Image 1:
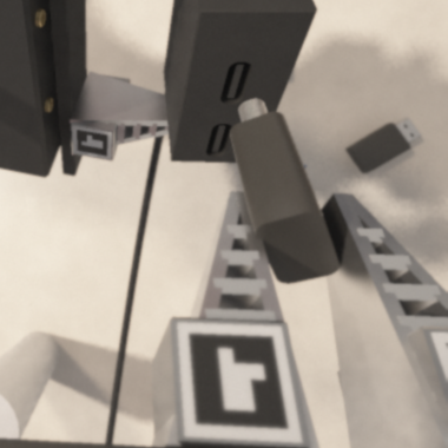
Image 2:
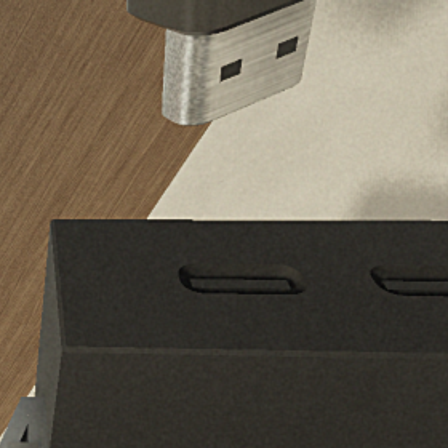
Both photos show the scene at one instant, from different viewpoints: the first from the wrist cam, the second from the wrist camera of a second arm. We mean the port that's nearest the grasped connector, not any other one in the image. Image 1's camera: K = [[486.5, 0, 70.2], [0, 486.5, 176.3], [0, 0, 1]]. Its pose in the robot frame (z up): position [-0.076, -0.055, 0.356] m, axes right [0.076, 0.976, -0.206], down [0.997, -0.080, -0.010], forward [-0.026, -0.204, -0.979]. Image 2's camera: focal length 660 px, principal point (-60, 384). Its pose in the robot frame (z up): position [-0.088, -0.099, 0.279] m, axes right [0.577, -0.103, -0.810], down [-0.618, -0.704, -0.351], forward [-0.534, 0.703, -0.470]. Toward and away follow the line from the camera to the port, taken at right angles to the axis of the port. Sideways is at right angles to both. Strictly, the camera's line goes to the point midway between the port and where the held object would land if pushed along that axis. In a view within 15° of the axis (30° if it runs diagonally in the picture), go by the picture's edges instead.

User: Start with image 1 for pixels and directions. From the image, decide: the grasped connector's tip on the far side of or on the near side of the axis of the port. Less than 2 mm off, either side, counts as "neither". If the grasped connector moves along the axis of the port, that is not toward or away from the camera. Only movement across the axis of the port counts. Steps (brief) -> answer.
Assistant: Image 1: tip at (257, 123), port at (235, 83)
Image 2: tip at (230, 97), port at (241, 278)
Let g be the gap along the axis, d the offset away from image 1's camera, and s the offset to the right in image 1
s ≈ 3.0 mm
In image 1 it looks 10.4 mm out along the axis: 0.68 g + 0.74 d - 0.01 s = 10.4
In image 2 it looks -6.7 mm across the axis (right is positive): 0.7 d - 0.72 s = -6.7
Solving: g = 22.4 mm, d = -6.5 mm
=> near side

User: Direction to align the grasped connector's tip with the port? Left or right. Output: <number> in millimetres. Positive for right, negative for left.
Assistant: -3.0

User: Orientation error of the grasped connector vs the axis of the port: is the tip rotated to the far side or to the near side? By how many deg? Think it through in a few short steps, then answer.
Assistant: If it were straight, the grasped connector would be seen about 47° from end-on
It's seen about 39° from end-on
Its rear end leans 47 - 39 = 8° to the near side, so its tip points to the far side
=> 8° to the far side

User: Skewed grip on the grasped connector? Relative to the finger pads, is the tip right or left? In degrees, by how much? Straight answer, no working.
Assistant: 1° right

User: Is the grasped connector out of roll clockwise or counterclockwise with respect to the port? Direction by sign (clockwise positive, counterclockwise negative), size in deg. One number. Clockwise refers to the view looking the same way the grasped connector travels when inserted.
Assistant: -28

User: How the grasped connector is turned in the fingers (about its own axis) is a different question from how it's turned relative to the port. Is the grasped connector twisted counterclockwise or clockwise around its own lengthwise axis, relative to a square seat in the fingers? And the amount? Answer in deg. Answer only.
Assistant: 28° counterclockwise
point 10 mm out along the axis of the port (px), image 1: (241, 108)
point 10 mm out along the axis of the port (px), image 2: (266, 207)
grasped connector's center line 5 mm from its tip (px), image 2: (237, 46)
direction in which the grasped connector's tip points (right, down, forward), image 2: [0.18, 0.69, 0.70]
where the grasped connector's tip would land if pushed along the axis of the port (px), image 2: (182, 276)
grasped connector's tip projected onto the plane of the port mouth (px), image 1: (242, 63)

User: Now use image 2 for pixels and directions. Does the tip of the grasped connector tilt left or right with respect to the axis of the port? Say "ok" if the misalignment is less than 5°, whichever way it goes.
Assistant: right
